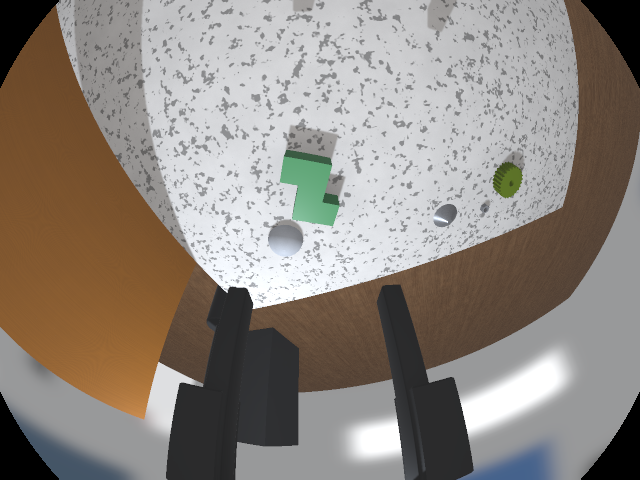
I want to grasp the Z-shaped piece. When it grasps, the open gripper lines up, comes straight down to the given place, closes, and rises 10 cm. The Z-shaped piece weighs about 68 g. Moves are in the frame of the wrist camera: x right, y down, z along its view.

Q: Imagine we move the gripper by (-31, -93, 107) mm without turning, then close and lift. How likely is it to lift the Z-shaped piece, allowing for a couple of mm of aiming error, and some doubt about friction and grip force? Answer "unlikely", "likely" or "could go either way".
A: could go either way
